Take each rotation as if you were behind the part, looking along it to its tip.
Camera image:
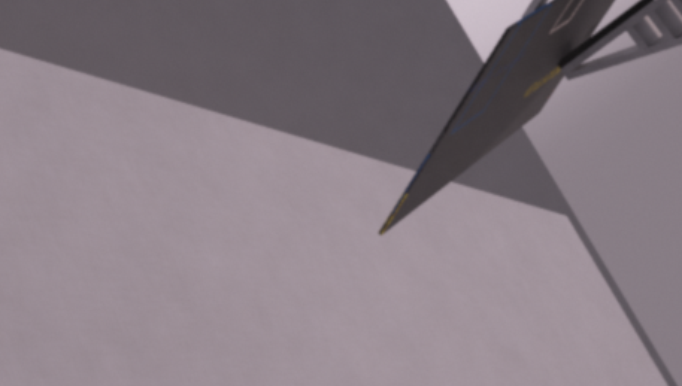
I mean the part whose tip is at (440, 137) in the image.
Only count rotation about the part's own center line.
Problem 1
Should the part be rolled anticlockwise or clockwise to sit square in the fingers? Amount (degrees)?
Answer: 18° anticlockwise

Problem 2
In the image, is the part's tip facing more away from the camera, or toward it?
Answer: toward
